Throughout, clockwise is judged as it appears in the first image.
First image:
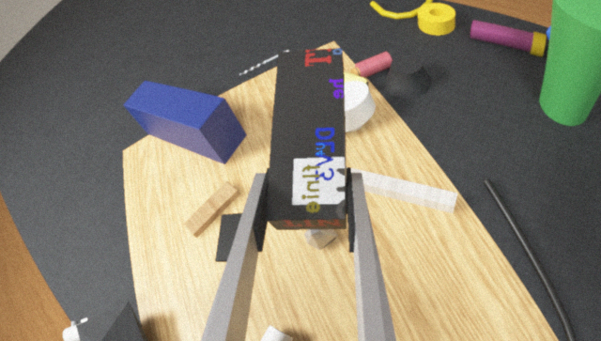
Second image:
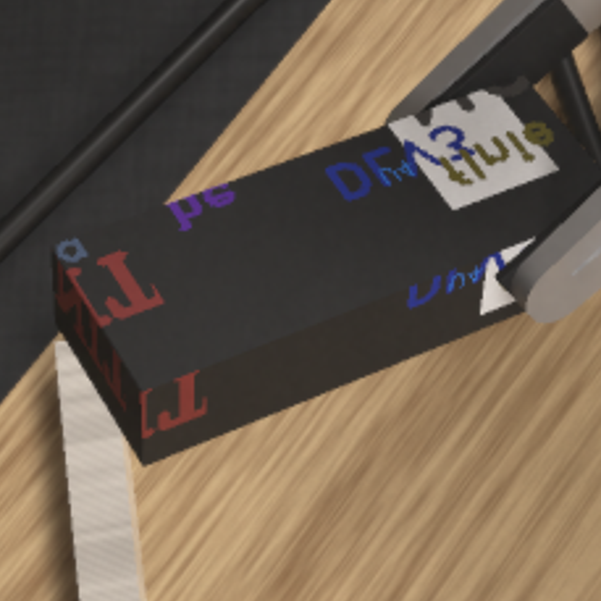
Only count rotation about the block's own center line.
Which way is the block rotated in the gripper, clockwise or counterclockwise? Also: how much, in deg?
Counterclockwise, 5°
